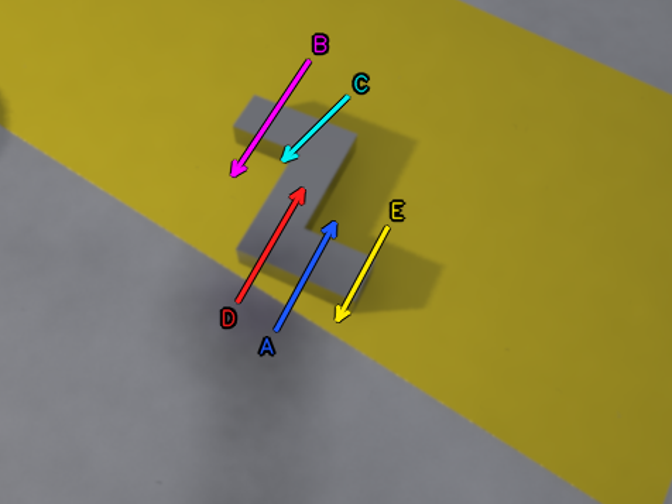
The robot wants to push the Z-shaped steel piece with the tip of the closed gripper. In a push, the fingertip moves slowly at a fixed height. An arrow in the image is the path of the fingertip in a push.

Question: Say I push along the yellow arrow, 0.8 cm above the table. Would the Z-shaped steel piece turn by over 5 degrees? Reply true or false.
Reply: true
